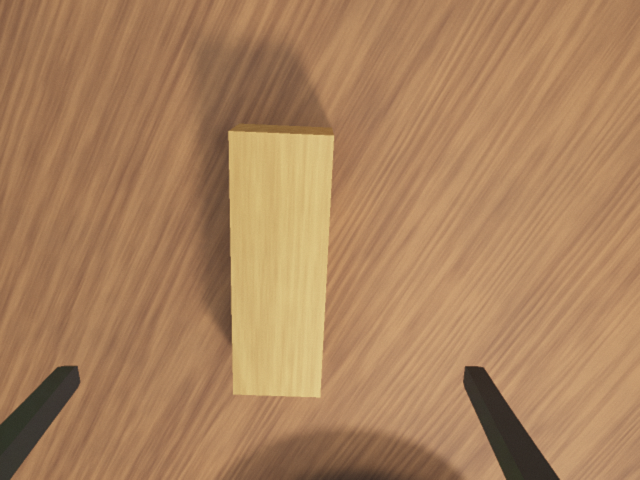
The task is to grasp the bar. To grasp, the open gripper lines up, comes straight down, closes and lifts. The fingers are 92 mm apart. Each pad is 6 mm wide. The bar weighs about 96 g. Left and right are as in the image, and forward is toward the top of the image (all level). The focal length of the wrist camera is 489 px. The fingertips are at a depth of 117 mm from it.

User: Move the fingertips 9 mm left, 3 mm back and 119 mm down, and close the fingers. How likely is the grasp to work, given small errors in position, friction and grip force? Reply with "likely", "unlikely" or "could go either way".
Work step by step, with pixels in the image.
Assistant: Open fingertips: (177, 229) and (373, 230)
Their height above the table: 13 mm
Way in: clear.
The fingers overlap it by 16 mm from their tips.
Width at the pads: 42 mm
Once gripped, the pads press on it head-on.
Weight: about 96 g
Center of mass: (281, 264), 17 mm horizontally from the middle of where it's gripped
The pads can hold that.
Answer: likely

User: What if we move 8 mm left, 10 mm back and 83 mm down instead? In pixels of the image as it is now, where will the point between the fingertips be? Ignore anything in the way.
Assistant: (269, 275)

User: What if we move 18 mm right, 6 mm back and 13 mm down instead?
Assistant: (342, 364)
